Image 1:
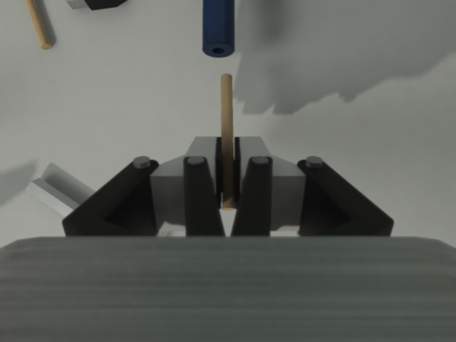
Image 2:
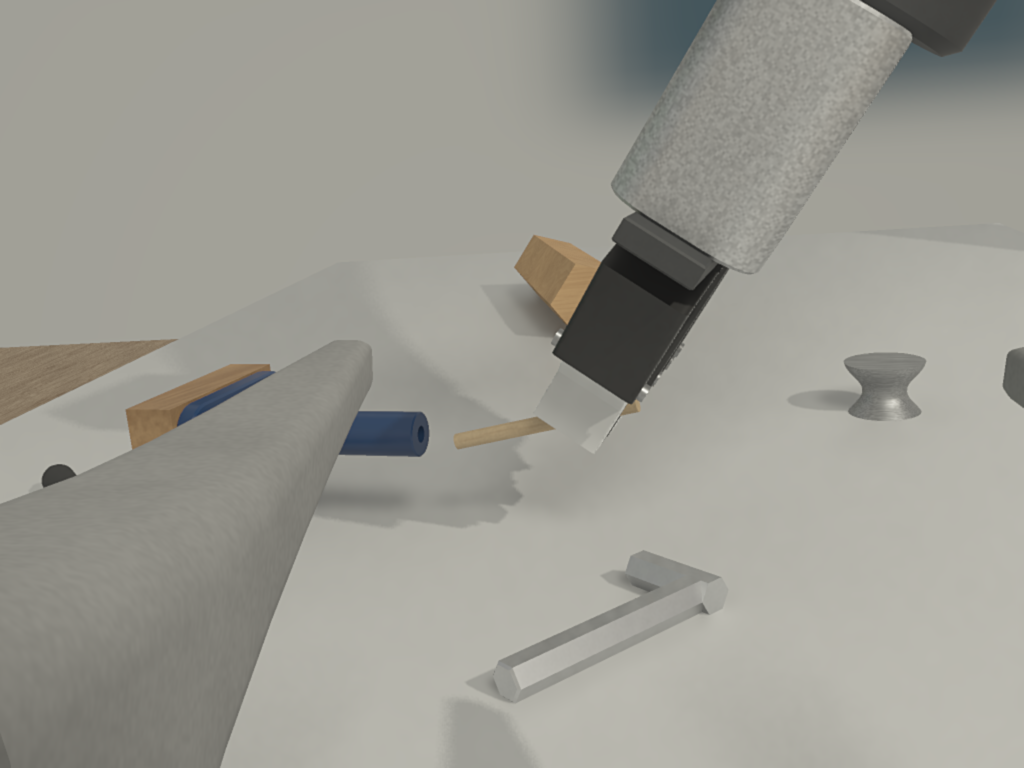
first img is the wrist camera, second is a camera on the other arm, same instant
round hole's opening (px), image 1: (218, 50)
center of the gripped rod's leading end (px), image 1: (226, 76)
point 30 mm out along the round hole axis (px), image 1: (218, 126)
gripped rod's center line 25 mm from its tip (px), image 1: (227, 134)
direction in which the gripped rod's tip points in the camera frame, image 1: [-0.01, -0.95, 0.31]
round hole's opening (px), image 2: (421, 434)
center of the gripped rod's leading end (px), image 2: (457, 441)
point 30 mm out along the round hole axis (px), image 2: (523, 435)
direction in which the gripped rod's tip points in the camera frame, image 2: [-0.91, 0.21, 0.35]
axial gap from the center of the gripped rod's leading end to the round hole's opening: 9.3 mm
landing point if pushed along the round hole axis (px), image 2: (426, 440)
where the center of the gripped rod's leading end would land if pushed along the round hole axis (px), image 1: (226, 54)
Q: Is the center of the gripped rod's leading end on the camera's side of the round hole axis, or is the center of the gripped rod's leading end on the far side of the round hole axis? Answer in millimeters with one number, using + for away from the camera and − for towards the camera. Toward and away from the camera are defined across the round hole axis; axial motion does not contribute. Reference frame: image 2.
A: 3.8
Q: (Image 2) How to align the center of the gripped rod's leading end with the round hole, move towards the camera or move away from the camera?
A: towards
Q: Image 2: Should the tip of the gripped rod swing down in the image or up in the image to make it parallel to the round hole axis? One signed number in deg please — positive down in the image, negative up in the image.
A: -12
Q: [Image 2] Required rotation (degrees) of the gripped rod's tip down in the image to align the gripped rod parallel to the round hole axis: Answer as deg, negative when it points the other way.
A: -12
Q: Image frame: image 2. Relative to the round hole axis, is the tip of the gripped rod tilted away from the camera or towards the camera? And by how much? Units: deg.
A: 3 degrees away
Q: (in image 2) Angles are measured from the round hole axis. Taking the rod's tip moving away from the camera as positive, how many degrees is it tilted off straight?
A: 3°
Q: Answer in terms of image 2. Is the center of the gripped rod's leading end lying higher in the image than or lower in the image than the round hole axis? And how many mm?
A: 1.9 mm lower
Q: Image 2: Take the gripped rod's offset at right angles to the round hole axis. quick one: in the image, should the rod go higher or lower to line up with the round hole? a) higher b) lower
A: a
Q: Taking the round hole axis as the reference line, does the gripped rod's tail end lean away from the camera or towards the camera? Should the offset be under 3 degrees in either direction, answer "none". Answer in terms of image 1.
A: towards
